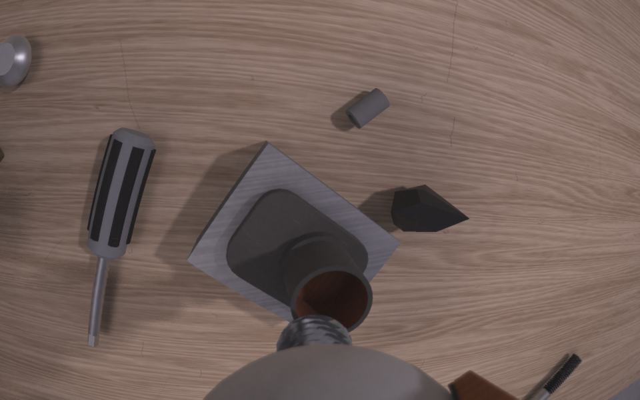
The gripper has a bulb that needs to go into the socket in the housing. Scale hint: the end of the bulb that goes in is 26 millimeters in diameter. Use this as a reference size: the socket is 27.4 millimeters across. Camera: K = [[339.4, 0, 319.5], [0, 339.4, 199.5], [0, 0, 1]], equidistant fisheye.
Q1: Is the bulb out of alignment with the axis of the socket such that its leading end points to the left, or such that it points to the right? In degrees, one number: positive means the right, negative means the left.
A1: 4.5

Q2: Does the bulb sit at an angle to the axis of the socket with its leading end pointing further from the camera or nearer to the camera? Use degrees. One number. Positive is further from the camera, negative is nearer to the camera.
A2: 10.0

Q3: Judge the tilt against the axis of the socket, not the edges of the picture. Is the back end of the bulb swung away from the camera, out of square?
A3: No

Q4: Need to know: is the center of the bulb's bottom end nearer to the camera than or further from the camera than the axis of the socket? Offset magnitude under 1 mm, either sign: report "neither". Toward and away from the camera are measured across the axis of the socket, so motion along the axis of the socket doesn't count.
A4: further

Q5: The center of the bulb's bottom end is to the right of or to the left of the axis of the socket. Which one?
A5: left

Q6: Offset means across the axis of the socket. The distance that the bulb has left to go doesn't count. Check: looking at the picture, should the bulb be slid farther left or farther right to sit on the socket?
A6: Farther right

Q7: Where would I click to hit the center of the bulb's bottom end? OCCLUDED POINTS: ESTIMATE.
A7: [314, 345]

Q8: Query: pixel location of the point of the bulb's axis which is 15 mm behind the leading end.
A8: [316, 369]

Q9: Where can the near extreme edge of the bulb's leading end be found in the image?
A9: [303, 316]

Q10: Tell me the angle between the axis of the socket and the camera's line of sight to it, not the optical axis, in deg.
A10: 32.7

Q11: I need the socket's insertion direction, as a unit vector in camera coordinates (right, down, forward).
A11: [-0.18, -0.22, 0.96]

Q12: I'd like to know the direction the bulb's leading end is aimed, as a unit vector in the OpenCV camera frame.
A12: [-0.06, -0.08, 1.00]

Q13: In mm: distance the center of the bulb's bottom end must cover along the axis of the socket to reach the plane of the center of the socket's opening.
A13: 13 mm

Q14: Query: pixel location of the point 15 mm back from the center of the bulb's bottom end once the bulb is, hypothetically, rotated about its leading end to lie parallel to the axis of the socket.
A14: [322, 373]

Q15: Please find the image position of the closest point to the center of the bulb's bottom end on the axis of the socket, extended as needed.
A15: [341, 323]

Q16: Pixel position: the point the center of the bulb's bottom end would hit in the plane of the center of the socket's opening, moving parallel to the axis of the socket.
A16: [308, 324]
